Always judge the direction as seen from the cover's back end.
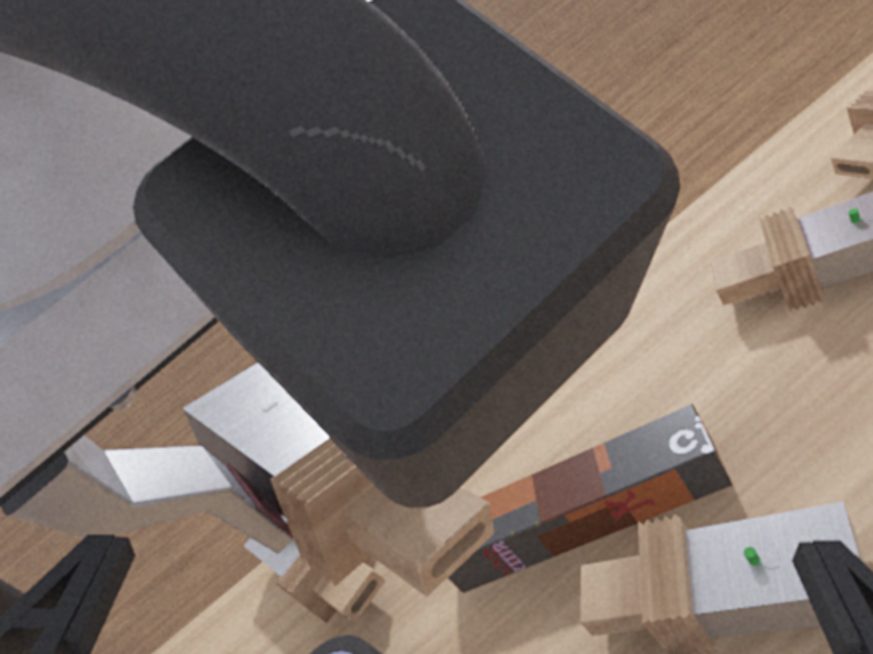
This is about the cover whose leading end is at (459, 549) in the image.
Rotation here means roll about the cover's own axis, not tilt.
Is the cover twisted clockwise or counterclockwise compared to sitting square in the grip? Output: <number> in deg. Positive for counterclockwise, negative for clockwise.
+19
